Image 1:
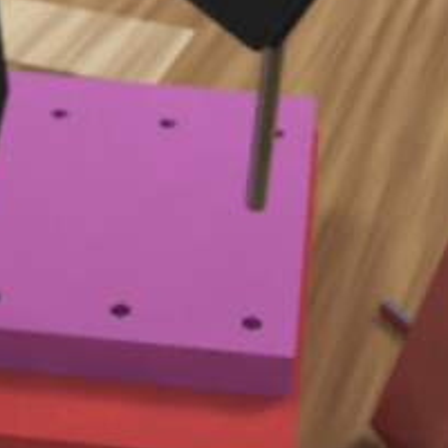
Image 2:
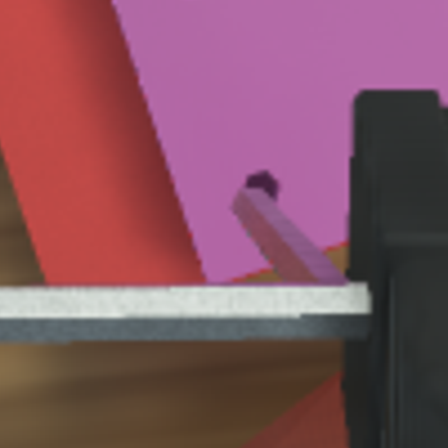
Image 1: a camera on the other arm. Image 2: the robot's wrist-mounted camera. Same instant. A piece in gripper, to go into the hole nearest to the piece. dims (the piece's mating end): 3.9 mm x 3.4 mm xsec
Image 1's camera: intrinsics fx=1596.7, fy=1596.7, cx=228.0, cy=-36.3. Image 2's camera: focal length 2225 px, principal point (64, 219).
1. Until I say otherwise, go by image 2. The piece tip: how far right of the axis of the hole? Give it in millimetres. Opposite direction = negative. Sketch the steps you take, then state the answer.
Leading end at (250, 206), hole at (261, 189)
Gap along the axis ≈ 26.4 mm
Pushed straight in, it lands at (233, 191)
Its miss has a component of 27.7 px left
Scale that way ≈ 9.3 px/mm
Offset = 27.7 / 9.3 = 3.0 mm
=> -3.0
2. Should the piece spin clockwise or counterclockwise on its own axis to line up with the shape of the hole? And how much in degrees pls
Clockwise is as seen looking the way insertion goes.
Can't tell exactly from this view: somewhere between 6 degrees counterclockwise and 35 degrees counterclockwise. I'd look again from closer, or from another side.
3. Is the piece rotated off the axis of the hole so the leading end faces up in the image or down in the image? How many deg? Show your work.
Leading end at (250, 206)
50 mm back along its center line: (305, 272)
If it were straight, that would be at (295, 245)
The difference has a component of 26.9 px down in the image
At about 13.58 px/mm, that's 26.9 / 13.58 = 2.0 mm
Its back end leans asin(2.0 / 50) = 2° that way, so its leading end points up in the image
=> up, 2 degrees
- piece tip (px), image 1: (255, 207)
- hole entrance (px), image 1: (251, 322)
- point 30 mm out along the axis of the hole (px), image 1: (262, 180)
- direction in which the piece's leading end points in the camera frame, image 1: [-0.09, 0.91, 0.41]
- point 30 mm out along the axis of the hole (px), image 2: (284, 205)
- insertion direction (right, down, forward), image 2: [0.02, -0.06, 1.00]
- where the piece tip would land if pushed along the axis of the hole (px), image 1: (246, 332)
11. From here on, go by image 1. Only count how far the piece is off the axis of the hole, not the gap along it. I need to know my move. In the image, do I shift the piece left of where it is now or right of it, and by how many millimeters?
Right of it, 0.8 mm
